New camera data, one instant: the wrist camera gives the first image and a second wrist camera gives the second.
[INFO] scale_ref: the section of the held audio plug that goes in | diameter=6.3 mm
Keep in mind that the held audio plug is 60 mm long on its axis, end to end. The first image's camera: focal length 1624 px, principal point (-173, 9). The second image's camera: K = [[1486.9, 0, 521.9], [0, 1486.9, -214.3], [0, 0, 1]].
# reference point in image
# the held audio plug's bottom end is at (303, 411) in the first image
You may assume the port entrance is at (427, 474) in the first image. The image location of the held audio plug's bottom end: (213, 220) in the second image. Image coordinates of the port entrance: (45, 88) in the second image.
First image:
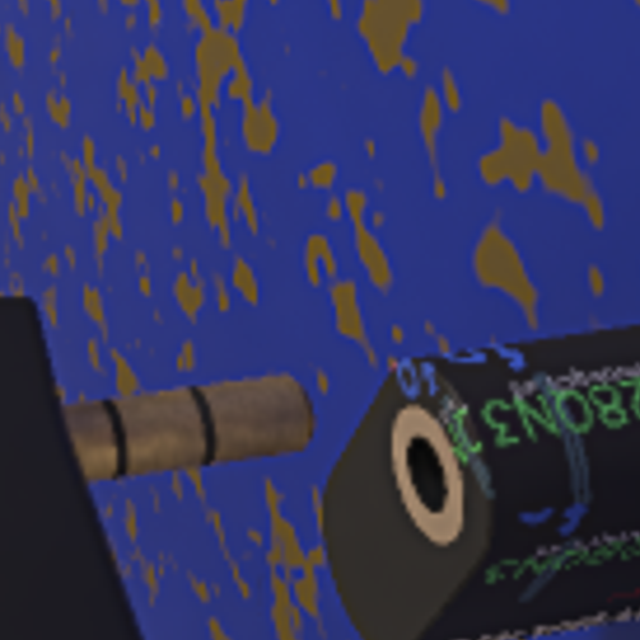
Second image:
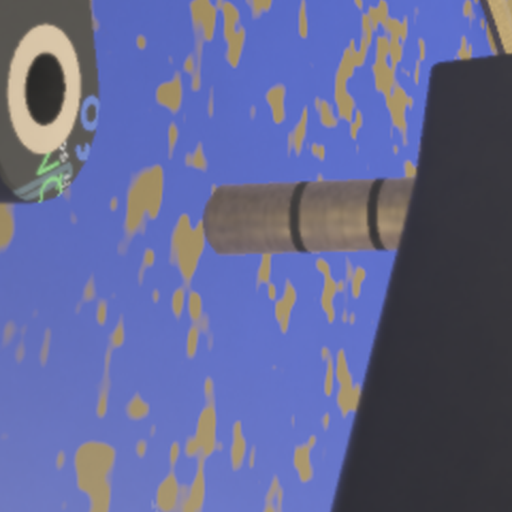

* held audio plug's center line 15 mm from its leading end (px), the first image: (132, 435)
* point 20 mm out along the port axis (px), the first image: (220, 508)
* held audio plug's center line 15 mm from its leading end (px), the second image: (363, 214)
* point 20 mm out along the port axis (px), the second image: (236, 79)
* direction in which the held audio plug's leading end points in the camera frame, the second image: [-0.97, 0.10, 0.23]
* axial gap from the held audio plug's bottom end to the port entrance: 15.4 mm
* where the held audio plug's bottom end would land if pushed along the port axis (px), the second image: (68, 223)
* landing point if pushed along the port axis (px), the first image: (470, 385)
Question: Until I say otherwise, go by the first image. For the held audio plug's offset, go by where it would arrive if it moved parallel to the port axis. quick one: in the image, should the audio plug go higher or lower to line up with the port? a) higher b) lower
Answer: b
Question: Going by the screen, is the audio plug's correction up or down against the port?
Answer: The correction is down on the screen.
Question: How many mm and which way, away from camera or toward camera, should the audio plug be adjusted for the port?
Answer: 11.7 mm away from the camera.
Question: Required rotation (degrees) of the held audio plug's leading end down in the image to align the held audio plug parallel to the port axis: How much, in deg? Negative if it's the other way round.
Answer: -0.8
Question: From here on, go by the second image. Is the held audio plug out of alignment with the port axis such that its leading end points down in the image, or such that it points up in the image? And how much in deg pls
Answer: down, 0.6°
